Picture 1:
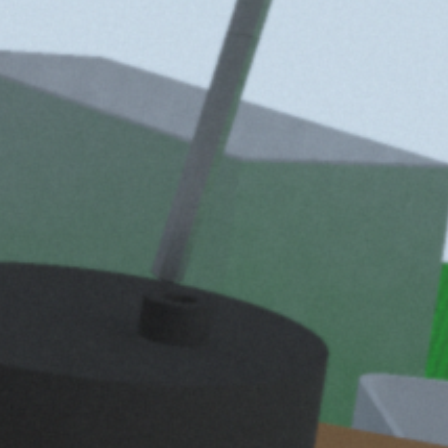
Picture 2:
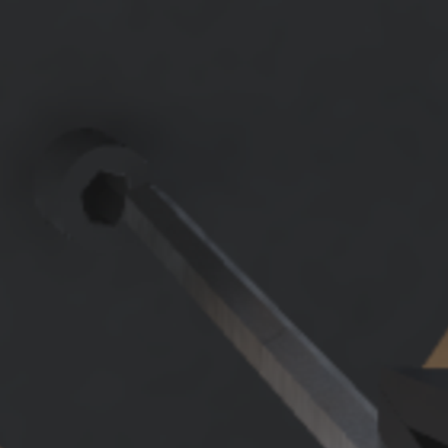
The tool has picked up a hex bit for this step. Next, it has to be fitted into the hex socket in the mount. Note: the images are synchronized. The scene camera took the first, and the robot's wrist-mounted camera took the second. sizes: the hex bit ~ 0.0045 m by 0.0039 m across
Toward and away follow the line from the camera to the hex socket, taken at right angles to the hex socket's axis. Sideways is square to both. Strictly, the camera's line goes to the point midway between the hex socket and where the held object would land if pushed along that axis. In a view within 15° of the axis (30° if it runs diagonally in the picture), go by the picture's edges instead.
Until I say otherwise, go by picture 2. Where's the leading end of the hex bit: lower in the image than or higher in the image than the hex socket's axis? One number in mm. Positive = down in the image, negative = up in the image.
-1.3
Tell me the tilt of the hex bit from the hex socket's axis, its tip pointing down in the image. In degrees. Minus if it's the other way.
-6
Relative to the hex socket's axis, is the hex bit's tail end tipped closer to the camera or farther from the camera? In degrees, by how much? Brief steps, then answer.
If it were straight, the hex bit would be seen about 32° from end-on
It's seen about 24° from end-on
Its tail end leans 32 - 24 = 8° closer to the camera, so its tip points farther from the camera
Final answer: 8 degrees closer
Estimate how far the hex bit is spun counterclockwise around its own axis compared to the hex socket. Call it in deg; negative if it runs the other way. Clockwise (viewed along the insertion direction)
-20
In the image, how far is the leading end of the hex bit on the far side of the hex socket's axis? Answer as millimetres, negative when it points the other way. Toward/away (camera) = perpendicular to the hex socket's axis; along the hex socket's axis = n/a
2.1
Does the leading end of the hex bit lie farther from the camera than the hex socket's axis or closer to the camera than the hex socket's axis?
farther
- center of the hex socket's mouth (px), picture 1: [179, 298]
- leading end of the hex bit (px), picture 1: [166, 277]
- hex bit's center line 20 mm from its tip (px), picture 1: [210, 139]
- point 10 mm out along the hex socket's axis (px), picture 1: [189, 225]
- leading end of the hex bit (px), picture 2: [144, 205]
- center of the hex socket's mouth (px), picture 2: [107, 198]
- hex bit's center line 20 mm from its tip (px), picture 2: [218, 285]
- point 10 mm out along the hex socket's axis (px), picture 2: [160, 234]
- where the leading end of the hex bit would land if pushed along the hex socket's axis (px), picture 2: [132, 198]
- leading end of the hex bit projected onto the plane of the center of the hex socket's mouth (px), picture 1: [164, 294]
